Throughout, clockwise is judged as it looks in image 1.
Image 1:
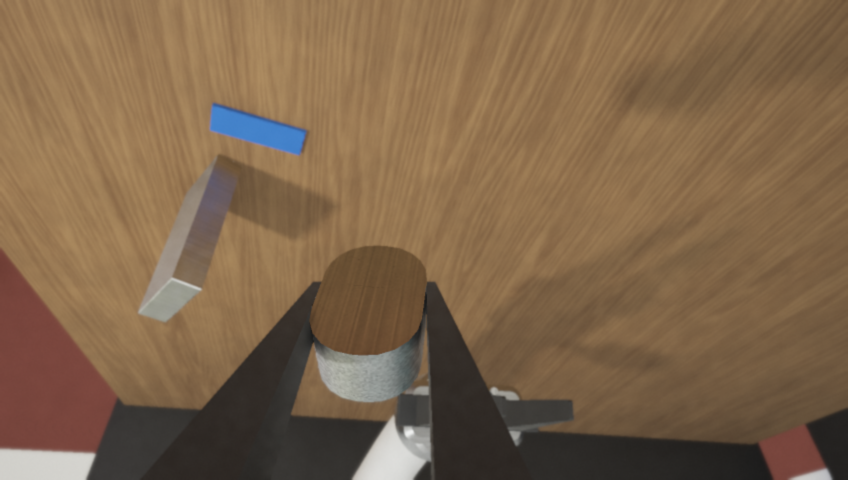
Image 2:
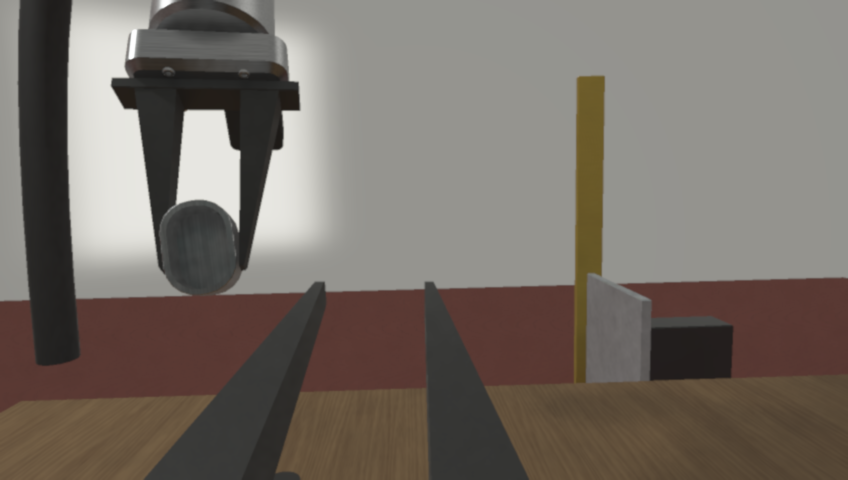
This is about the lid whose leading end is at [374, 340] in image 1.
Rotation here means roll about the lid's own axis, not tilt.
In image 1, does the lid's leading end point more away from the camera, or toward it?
away
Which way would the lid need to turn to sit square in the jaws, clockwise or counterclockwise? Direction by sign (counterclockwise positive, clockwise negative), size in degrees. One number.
+6
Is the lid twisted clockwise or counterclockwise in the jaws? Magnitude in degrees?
clockwise, 6°
